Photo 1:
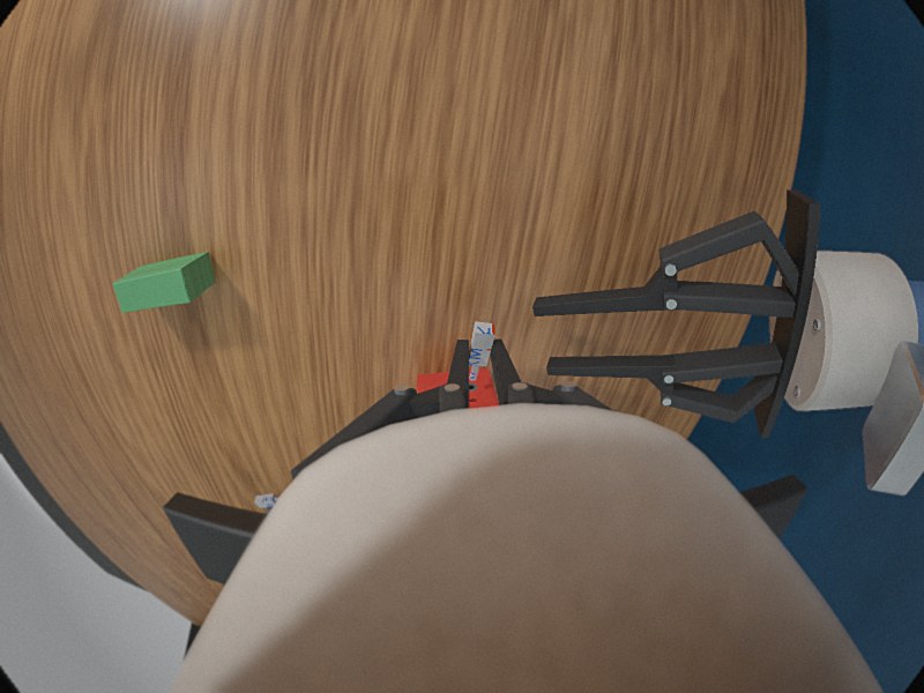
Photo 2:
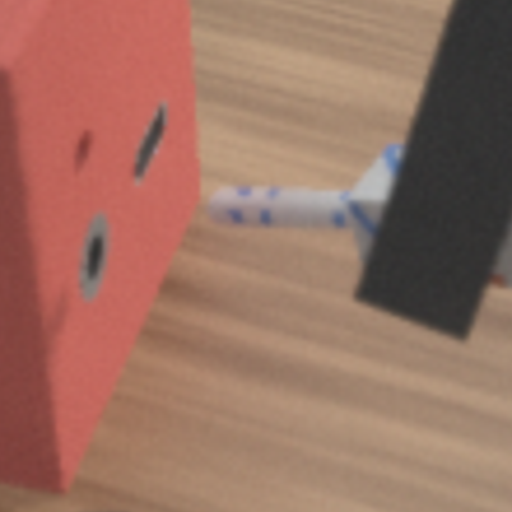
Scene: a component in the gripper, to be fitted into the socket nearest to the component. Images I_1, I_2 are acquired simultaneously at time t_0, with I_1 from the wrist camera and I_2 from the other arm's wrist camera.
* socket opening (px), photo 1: (473, 399)
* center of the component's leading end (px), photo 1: (472, 379)
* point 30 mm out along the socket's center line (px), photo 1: (472, 350)
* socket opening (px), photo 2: (83, 153)
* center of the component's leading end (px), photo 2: (216, 206)
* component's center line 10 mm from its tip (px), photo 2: (327, 210)
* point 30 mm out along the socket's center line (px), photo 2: (450, 209)
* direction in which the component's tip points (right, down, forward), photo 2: [-0.87, -0.10, 0.48]
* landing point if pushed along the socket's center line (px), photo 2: (85, 186)
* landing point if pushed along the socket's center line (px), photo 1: (473, 396)

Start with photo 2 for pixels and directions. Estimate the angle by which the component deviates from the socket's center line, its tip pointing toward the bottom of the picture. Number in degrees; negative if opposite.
+6

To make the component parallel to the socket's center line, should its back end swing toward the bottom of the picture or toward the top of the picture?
down

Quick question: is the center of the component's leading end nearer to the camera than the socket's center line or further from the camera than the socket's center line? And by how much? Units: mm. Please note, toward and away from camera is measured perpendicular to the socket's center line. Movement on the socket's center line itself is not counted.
1.8 mm further

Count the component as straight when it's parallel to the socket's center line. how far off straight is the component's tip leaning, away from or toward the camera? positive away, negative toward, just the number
+16°

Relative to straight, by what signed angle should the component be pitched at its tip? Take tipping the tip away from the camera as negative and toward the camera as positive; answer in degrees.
+16°

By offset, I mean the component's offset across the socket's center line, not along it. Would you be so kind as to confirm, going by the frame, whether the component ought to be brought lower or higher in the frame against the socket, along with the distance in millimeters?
Higher, 2.5 mm

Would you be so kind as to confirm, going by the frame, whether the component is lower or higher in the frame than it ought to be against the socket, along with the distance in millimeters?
Lower, 2.5 mm

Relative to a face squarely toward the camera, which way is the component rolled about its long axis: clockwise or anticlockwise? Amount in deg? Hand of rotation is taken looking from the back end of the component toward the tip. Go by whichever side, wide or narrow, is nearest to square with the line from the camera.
Unclear from this view: probably between 6° clockwise and 42° anticlockwise. A closer look or another angle would help.

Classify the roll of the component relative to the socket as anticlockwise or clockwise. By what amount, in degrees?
Hard to tell from this view: somewhere between 29° clockwise and 14° anticlockwise. A closer look or another angle would help.

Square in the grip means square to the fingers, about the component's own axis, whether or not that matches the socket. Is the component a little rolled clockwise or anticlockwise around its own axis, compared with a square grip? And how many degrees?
Can't tell exactly from this view: probably between 34° clockwise and 8° anticlockwise. I'd look again from closer, or from another side.

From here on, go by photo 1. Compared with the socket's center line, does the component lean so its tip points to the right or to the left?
left

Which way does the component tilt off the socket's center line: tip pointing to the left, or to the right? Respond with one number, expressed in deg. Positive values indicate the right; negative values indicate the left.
-10
